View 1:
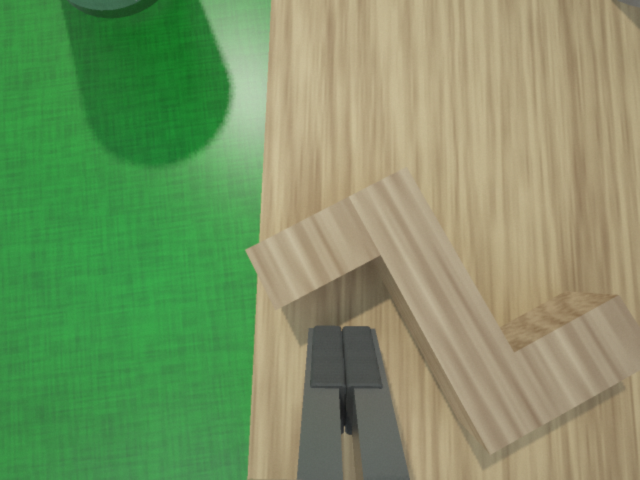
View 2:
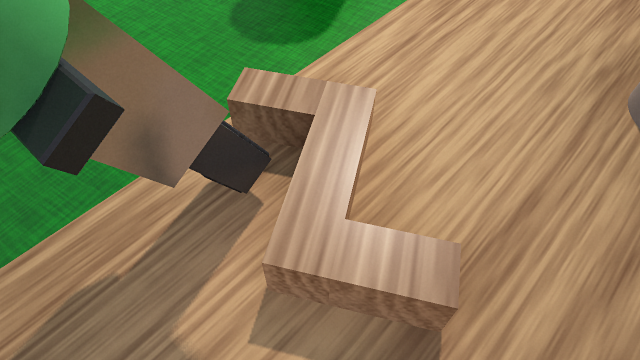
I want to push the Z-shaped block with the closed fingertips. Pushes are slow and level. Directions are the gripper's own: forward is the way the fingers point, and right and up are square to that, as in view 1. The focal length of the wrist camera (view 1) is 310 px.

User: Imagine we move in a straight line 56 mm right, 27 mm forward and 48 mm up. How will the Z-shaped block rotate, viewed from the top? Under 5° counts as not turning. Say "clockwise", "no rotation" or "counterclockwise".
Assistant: clockwise
